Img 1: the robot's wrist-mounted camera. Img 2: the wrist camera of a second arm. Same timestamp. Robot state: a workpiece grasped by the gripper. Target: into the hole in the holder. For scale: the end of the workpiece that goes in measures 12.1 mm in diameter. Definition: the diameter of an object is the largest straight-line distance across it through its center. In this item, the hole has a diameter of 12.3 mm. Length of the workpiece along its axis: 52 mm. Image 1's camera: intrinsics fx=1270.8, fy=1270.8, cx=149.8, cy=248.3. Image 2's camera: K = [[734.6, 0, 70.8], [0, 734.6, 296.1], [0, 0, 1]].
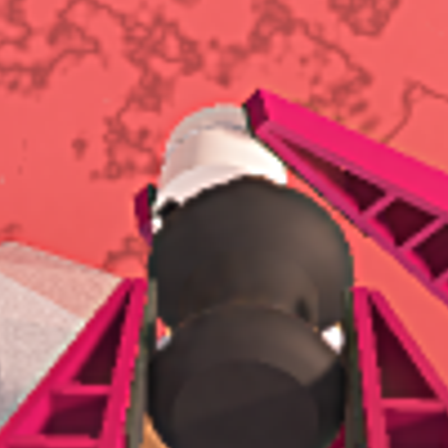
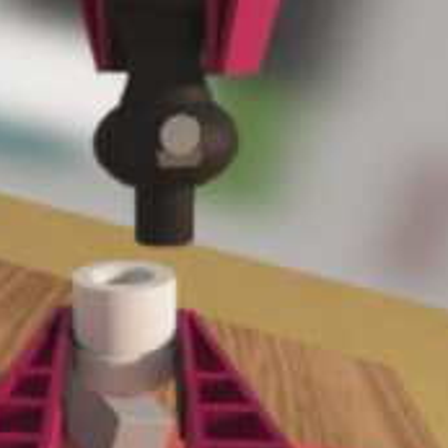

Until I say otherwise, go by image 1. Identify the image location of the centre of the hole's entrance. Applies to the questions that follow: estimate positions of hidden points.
(219, 223)

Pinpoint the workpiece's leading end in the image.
(252, 207)

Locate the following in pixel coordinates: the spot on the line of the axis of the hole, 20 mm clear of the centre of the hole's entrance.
(214, 290)

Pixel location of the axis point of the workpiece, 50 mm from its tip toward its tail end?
(244, 408)

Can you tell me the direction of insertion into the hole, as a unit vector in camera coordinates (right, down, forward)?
[0.09, -0.50, 0.86]

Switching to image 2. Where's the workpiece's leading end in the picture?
(164, 240)

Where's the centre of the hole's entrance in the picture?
(123, 275)

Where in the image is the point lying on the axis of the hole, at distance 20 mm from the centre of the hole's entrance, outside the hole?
(122, 179)

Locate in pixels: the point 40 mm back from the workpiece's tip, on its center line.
(165, 34)

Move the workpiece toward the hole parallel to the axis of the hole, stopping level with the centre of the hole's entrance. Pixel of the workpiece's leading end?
(164, 272)

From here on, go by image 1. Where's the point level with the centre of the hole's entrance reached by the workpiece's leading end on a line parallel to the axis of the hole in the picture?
(253, 186)

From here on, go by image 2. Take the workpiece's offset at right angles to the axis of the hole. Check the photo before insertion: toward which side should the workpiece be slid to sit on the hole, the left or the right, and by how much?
The left, 8 mm

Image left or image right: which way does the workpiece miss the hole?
Image right

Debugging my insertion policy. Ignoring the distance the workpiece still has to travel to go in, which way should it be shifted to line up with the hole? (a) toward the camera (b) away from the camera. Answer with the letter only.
a

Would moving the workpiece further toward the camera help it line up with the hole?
Yes

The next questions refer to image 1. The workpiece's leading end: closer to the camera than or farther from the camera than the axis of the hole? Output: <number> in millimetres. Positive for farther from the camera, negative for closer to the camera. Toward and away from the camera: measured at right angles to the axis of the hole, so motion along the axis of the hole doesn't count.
-7
